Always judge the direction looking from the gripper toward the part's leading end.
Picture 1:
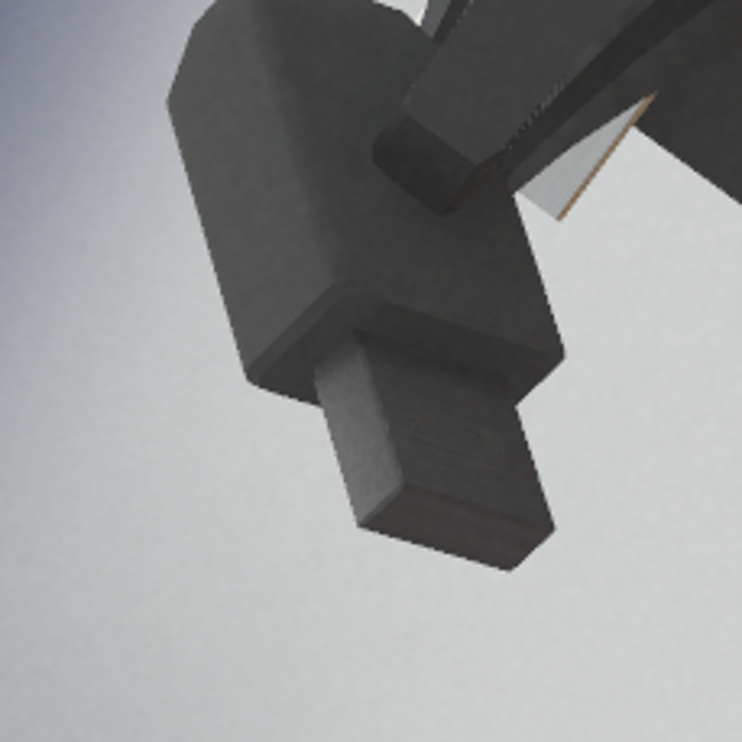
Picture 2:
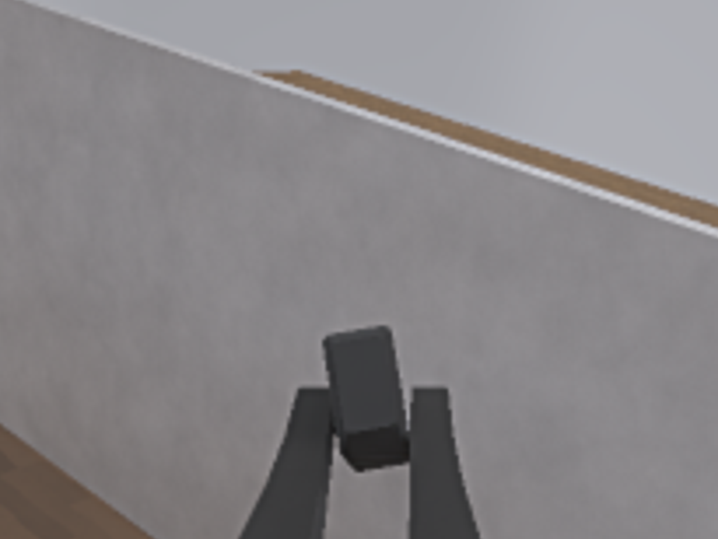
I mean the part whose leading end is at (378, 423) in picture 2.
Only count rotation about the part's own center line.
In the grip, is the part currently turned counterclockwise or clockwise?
Counterclockwise
